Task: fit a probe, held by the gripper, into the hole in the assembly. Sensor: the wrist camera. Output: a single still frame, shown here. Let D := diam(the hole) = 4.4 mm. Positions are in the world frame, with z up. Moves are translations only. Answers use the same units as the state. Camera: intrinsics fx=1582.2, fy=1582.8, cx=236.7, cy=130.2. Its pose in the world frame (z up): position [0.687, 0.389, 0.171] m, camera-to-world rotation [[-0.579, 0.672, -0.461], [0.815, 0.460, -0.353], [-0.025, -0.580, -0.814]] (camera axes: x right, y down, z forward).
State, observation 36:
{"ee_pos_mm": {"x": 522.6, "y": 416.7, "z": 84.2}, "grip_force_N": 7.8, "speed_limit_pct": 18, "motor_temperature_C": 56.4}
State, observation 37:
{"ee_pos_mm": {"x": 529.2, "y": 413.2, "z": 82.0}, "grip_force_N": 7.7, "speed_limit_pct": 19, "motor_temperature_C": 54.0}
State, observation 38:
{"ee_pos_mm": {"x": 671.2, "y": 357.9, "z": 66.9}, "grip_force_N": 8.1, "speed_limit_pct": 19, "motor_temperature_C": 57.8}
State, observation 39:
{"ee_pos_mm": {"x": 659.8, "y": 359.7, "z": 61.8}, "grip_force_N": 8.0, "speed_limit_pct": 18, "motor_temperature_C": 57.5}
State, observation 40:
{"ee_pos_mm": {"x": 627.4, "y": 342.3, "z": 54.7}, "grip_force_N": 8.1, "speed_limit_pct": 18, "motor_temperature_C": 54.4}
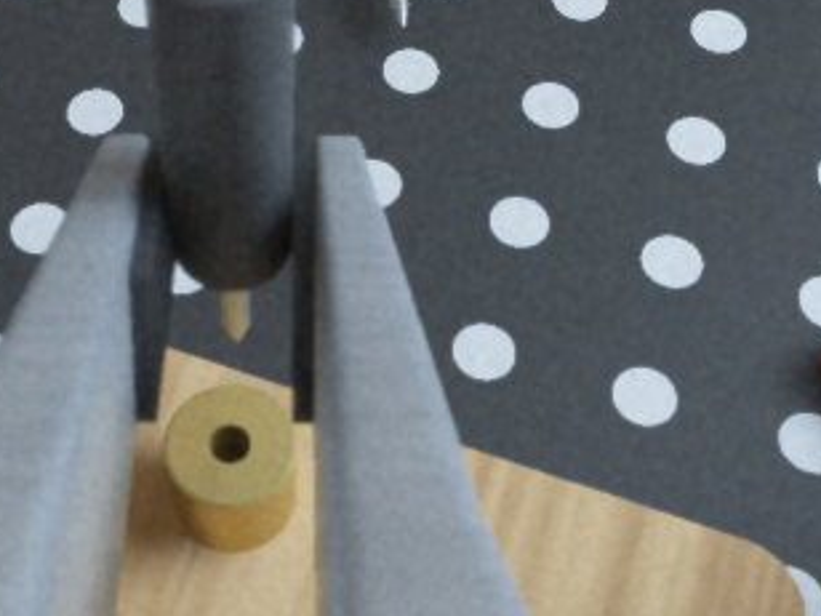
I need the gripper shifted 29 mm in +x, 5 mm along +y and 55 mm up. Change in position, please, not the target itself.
{"x": 29.0, "y": 5.0, "z": 55.0}
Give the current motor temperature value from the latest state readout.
54.4 C
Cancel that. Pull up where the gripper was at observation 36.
{"x": 522.6, "y": 416.7, "z": 84.2}
